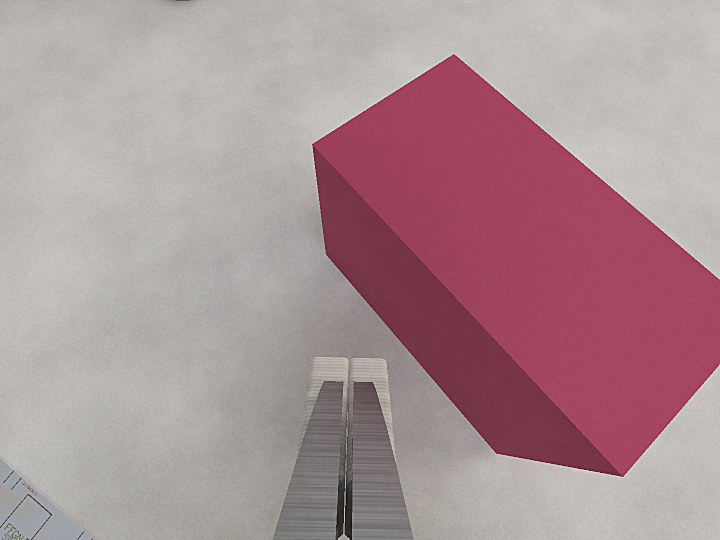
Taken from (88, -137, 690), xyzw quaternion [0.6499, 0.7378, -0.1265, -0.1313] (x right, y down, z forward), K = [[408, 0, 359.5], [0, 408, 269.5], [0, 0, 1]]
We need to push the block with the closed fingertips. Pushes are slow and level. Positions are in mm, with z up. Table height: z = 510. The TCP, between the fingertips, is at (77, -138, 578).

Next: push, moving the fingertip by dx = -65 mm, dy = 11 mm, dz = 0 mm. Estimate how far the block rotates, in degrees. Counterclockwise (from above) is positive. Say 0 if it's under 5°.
-26

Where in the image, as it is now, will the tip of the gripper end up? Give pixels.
(408, 181)

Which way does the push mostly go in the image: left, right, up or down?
up

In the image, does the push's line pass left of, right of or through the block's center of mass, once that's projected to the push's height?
Left of it

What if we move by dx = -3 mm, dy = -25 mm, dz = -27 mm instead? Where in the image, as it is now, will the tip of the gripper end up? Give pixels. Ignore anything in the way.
(273, 372)

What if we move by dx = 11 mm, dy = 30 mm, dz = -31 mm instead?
(434, 441)

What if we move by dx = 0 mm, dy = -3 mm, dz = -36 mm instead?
(340, 393)
